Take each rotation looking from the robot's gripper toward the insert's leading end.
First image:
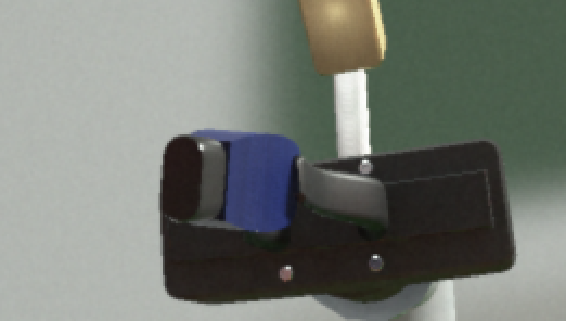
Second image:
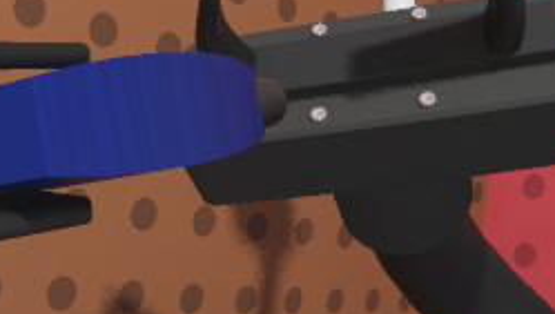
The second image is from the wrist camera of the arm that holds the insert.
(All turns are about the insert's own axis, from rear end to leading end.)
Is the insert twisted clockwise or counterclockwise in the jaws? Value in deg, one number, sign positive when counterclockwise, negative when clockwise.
12
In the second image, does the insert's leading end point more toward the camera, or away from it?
away
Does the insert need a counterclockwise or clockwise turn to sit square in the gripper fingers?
clockwise
